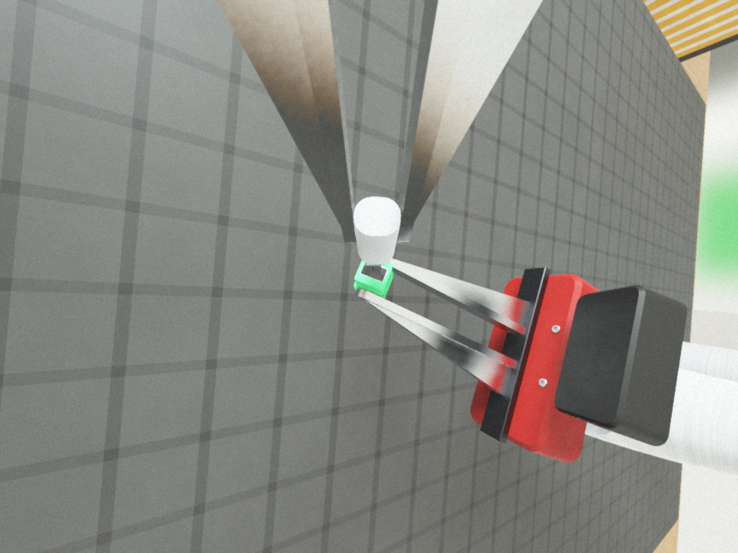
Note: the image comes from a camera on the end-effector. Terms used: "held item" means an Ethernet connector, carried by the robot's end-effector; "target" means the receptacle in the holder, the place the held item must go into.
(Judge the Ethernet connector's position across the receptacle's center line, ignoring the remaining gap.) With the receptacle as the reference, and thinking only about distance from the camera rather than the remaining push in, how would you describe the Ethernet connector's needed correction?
Closer to the camera
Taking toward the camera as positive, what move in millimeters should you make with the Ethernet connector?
3 mm
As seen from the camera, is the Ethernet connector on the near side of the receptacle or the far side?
far
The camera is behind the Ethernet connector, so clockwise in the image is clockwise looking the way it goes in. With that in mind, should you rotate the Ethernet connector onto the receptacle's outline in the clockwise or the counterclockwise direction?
Rotate it in the clockwise direction.
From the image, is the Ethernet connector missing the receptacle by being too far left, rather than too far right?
No
